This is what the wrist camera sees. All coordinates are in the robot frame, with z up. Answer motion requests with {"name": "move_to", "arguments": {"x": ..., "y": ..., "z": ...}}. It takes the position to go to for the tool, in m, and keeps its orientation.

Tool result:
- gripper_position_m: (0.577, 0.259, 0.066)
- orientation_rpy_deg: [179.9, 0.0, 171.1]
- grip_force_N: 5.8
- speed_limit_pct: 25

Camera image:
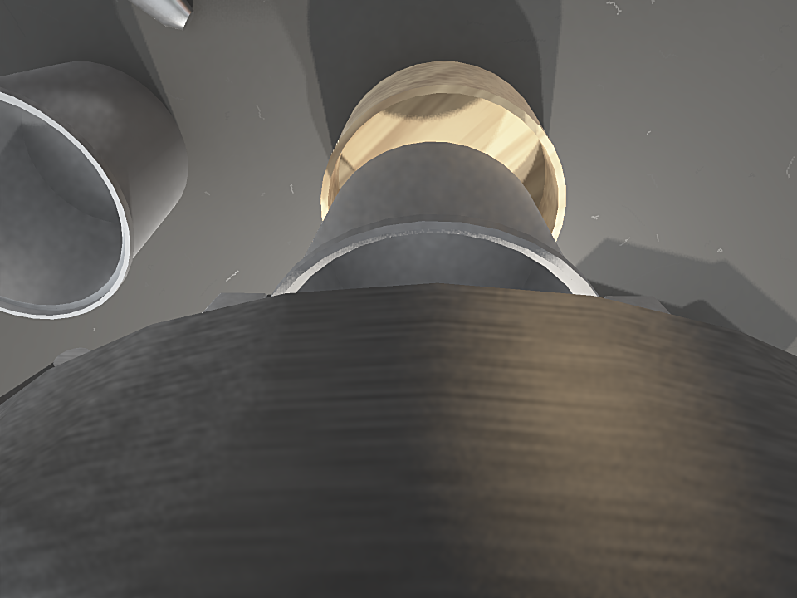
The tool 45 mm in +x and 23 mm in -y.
{"name": "move_to", "arguments": {"x": 0.622, "y": 0.236, "z": 0.066}}
